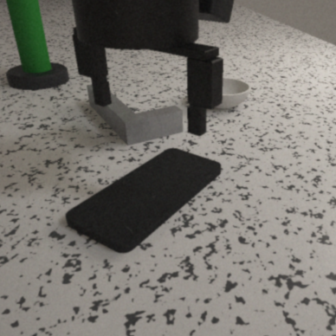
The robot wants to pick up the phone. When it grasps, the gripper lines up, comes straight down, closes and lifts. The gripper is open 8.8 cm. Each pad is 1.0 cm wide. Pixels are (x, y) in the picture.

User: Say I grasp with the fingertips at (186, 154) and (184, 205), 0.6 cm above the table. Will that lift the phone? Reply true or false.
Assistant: false
